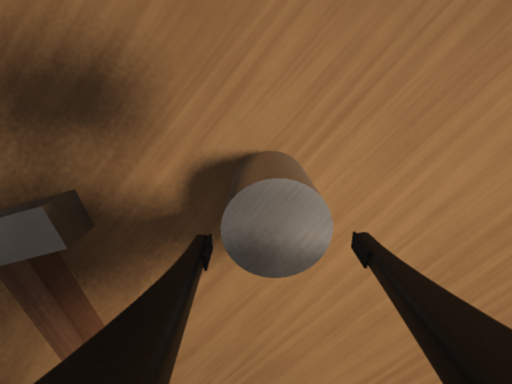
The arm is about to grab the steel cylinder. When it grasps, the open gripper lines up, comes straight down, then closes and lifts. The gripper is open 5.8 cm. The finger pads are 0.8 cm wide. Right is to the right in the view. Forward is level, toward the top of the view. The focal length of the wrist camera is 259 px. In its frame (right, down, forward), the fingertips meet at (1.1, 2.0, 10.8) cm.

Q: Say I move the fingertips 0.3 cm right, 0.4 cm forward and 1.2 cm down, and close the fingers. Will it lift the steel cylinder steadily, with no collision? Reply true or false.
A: true
